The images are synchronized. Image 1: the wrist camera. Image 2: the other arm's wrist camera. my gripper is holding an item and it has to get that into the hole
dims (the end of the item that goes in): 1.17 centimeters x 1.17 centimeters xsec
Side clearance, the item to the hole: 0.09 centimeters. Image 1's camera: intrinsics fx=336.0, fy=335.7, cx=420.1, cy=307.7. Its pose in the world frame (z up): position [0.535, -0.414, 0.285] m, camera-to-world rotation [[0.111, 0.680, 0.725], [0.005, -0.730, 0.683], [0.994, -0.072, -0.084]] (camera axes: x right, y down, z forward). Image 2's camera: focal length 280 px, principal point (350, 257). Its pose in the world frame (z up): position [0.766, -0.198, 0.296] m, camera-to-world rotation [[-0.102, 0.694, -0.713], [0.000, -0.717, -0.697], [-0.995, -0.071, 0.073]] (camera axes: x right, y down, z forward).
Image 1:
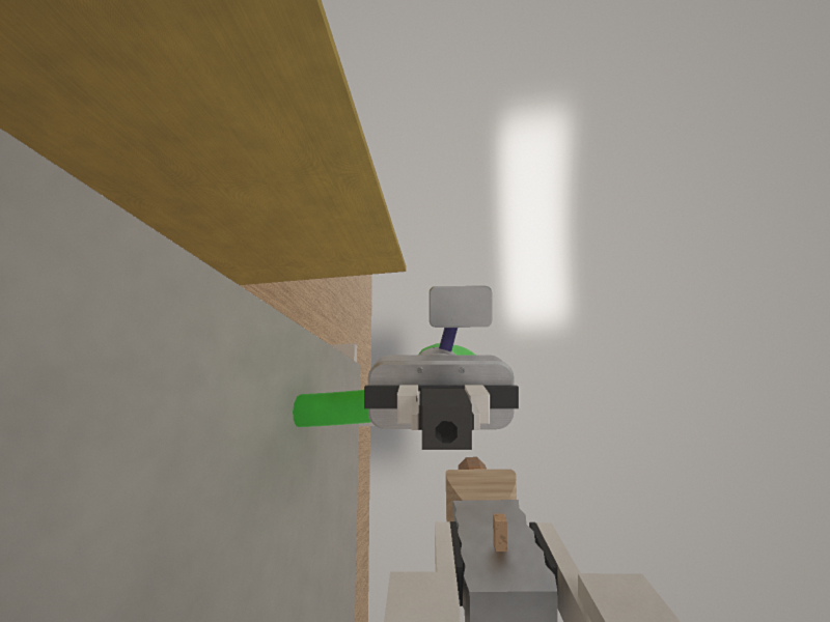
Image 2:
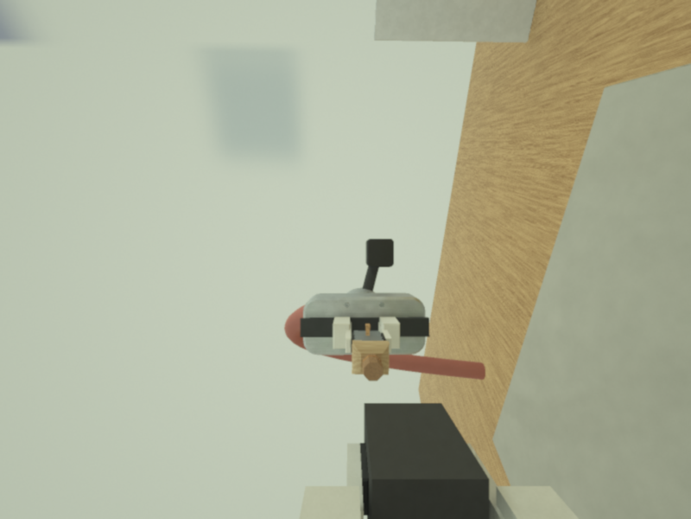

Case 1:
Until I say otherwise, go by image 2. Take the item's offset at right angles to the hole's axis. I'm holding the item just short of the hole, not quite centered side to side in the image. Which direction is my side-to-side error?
Leftward.
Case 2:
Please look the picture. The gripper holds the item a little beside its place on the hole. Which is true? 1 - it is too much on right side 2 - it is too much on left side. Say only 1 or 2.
2
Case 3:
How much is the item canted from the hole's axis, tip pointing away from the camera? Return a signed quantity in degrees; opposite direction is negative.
0
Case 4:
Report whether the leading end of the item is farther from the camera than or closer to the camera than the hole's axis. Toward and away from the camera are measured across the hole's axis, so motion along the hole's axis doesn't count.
Closer
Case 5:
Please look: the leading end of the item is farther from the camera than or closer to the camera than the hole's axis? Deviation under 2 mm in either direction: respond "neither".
Closer
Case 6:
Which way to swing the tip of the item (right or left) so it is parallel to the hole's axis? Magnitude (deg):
0°
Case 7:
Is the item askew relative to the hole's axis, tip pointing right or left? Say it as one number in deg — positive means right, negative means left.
0
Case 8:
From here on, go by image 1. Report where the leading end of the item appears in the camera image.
(471, 469)
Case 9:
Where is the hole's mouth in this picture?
(446, 432)
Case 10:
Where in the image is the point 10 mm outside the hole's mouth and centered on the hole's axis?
(447, 438)
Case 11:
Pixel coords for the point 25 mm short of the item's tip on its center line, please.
(481, 503)
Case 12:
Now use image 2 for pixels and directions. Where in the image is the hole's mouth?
(402, 442)
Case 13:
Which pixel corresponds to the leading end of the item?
(373, 371)
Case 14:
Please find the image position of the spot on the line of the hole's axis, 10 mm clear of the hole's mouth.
(398, 427)
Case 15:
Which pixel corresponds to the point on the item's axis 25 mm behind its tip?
(370, 356)
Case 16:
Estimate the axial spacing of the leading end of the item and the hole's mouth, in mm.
56.1
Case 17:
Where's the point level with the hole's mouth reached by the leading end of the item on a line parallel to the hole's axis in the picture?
(384, 429)
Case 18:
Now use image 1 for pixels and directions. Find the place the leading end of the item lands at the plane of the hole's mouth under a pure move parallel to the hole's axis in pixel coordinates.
(458, 423)
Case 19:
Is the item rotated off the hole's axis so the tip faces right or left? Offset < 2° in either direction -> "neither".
neither
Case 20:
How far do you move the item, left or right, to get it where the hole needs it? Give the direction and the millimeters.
8.2 mm left
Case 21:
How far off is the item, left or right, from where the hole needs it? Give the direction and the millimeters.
8.2 mm right
